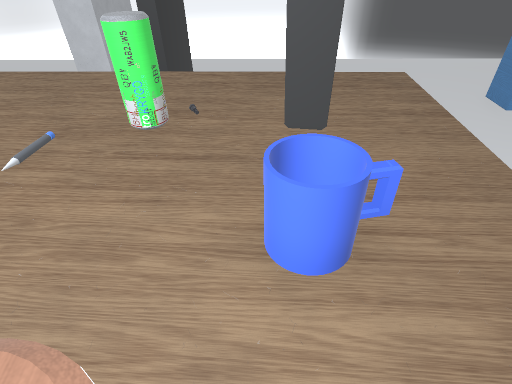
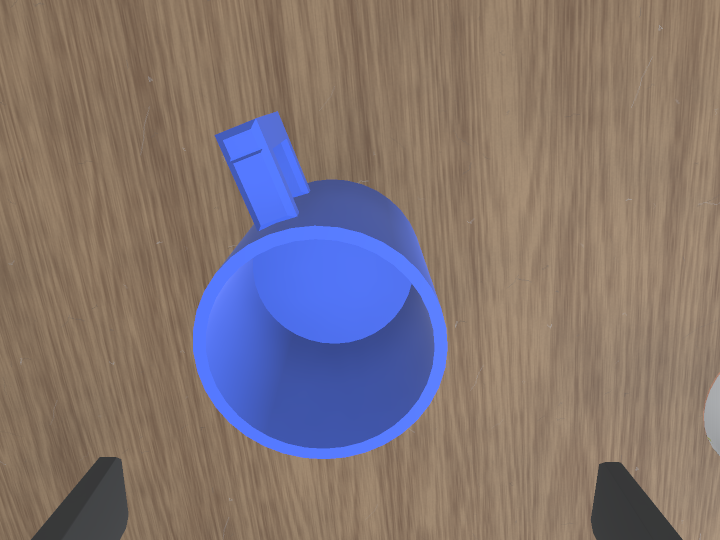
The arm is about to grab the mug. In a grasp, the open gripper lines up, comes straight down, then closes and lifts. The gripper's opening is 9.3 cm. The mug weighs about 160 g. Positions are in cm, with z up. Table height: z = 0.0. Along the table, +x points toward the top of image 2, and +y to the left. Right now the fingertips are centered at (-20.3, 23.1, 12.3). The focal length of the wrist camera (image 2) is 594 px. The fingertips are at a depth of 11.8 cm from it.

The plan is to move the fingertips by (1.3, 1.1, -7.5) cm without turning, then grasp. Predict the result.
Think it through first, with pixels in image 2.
Open fingertips: (177, 295) and (475, 298)
Their height above the table: 4.8 cm
Way in: clear.
The fingers overlap it by 2.8 cm from their tips.
Width at the pads: 6.7 cm
Once gripped, the pads press on it head-on.
Weight: about 160 g
Center of mass: (322, 279), 0.3 cm horizontally from the middle of where it's gripped
The pads can hold that.
Answer: It's held firmly, and lifts cleanly.

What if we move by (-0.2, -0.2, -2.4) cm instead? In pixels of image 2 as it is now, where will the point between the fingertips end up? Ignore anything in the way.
(369, 432)

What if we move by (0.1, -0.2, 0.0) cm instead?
(370, 484)

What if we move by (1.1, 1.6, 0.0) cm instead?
(274, 439)

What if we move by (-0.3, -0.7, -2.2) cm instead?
(392, 439)

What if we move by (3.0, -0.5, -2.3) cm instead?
(384, 308)
